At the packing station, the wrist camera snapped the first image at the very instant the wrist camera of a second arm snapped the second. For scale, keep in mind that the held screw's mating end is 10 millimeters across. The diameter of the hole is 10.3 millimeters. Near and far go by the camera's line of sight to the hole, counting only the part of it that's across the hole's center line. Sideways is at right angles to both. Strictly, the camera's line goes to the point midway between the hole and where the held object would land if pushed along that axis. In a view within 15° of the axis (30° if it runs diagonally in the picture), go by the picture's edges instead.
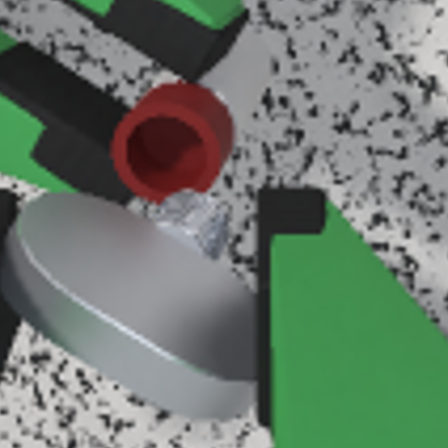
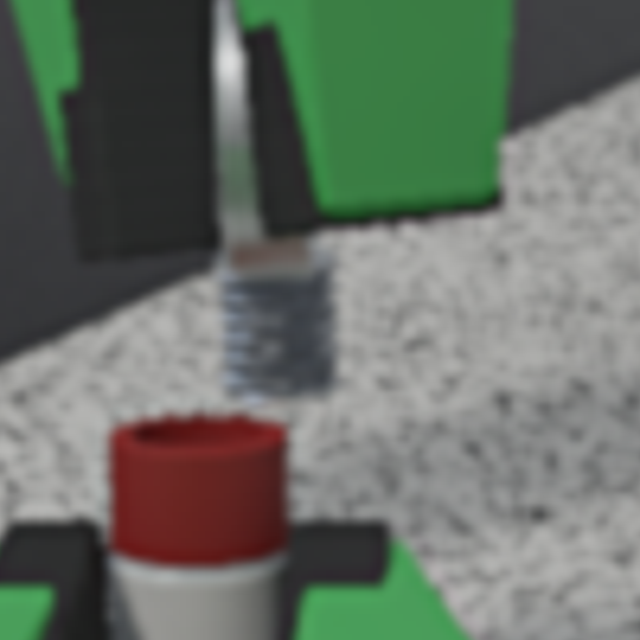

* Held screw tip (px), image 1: (192, 225)
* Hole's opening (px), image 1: (166, 154)
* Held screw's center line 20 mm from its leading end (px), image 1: (147, 293)
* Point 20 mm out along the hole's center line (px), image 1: (122, 219)
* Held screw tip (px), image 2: (280, 392)
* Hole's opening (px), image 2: (198, 432)
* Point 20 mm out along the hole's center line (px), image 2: (192, 168)
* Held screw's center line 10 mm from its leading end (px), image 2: (277, 267)
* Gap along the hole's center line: 1.5 mm
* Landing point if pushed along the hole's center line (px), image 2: (280, 410)
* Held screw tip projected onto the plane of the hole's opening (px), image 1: (194, 220)

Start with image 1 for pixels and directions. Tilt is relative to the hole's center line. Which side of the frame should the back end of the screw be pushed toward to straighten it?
Right

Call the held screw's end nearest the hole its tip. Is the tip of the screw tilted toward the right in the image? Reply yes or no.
yes

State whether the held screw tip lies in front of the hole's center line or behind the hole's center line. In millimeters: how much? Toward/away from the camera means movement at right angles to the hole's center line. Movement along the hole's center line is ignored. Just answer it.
5.8 mm behind

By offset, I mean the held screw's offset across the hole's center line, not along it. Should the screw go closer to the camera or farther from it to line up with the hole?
Closer

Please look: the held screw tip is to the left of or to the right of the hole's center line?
Right

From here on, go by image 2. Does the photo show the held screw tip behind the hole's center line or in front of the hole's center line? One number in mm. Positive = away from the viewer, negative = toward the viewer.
6.9

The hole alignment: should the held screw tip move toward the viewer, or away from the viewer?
Toward
